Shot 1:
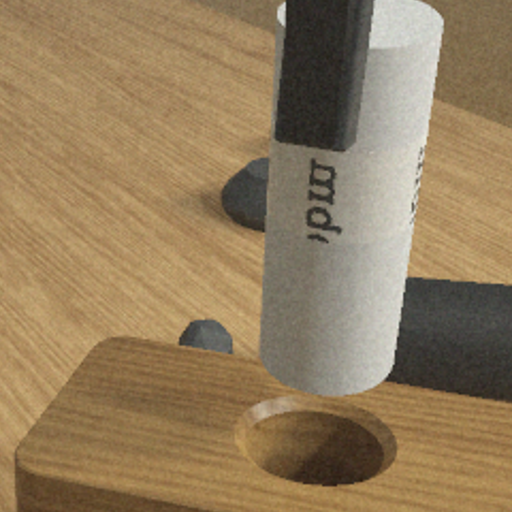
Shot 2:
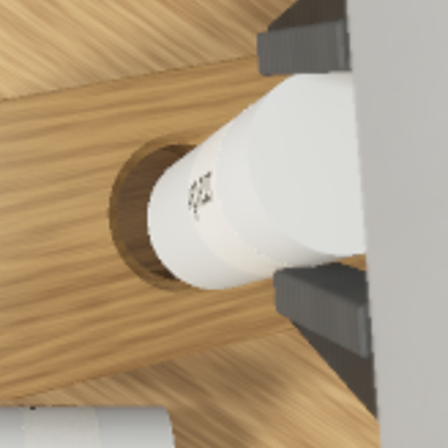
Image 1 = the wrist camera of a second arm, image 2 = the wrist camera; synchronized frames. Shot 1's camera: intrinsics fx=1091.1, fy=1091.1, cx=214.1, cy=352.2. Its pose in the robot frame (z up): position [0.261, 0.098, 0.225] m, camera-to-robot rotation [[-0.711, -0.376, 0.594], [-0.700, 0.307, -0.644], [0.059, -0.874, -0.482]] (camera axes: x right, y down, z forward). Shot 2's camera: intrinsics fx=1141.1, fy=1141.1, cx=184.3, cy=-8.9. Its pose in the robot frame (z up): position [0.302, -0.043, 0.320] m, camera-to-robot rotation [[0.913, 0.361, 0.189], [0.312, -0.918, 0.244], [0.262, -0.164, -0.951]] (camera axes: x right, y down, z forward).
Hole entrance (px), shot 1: [315, 437]
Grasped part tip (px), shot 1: [325, 358]
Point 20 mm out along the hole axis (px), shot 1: [328, 334]
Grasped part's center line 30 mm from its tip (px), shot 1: [341, 197]
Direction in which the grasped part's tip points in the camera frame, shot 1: [-0.02, 0.80, 0.60]
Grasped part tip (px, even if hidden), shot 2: [212, 220]
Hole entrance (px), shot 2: [186, 211]
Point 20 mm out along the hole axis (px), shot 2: [219, 214]
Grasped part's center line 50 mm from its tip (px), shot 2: [316, 169]
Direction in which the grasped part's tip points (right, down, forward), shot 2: [-0.23, 0.31, 0.92]
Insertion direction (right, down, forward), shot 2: [-0.26, 0.16, 0.95]
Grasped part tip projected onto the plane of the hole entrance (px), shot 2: [188, 218]
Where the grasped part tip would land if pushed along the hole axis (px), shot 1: [316, 434]
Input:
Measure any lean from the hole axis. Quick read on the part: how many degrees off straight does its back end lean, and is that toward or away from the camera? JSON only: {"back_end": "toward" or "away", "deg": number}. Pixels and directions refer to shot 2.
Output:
{"back_end": "toward", "deg": 2}
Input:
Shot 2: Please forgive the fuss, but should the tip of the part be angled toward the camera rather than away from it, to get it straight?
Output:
Yes
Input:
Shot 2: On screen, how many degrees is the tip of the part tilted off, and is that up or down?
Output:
8°, down
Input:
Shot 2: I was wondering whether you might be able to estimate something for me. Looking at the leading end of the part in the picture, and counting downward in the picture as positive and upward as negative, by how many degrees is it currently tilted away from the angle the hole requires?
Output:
+8°
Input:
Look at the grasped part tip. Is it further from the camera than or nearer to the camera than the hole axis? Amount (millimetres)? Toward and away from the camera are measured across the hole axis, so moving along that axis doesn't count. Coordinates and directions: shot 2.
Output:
Further, 0.4 mm
